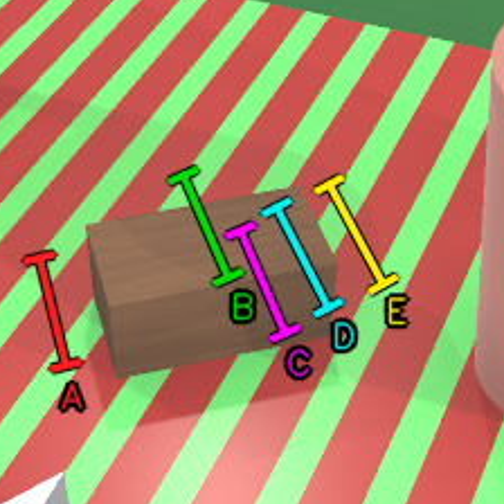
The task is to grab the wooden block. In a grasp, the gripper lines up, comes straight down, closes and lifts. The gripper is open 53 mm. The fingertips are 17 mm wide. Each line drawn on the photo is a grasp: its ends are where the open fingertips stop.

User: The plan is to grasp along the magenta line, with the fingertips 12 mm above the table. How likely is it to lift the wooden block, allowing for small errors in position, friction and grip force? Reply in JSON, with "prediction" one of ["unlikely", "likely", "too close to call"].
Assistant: {"prediction": "likely"}
